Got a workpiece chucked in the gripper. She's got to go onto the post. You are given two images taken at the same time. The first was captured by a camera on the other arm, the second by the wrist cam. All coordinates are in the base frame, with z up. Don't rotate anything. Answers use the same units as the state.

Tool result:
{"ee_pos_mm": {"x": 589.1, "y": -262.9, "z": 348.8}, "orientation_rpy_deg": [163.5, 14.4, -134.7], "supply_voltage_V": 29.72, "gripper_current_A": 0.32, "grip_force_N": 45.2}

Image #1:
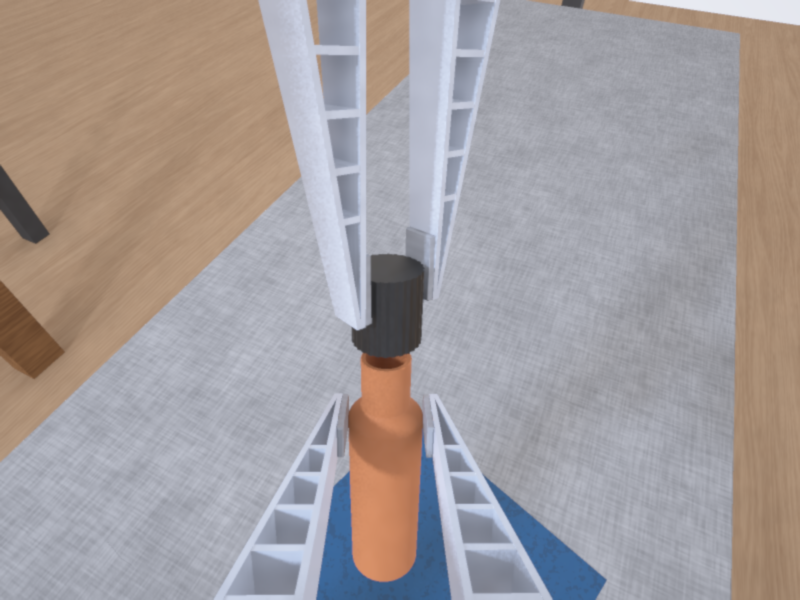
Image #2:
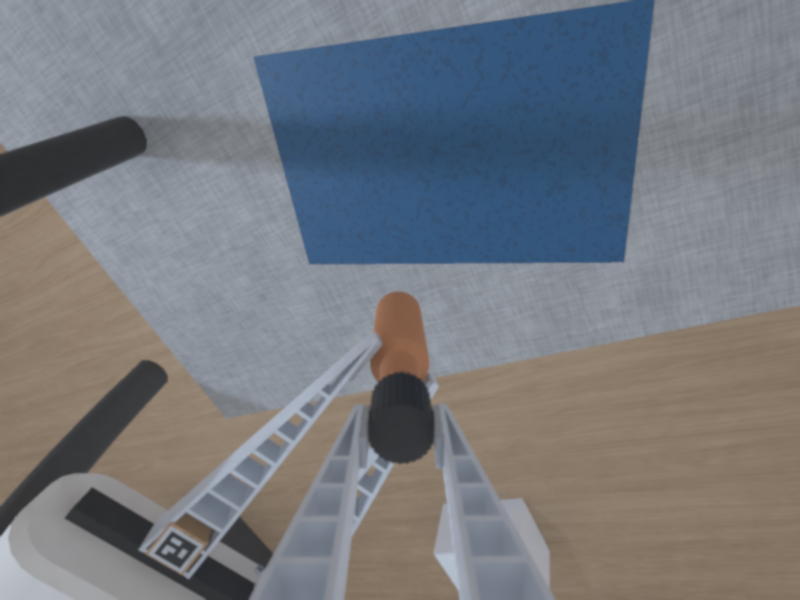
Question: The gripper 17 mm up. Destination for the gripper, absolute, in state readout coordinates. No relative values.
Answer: {"x": 589.1, "y": -262.9, "z": 365.8}
